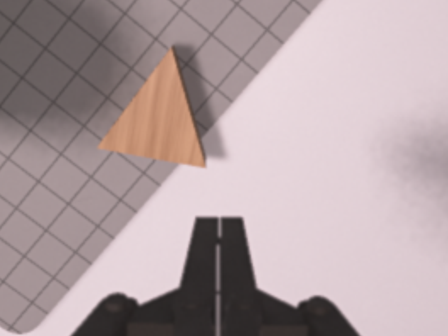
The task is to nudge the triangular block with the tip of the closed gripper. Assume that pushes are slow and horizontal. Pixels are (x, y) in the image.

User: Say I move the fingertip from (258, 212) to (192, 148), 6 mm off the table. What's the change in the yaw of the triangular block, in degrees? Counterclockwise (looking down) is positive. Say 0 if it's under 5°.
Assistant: 0
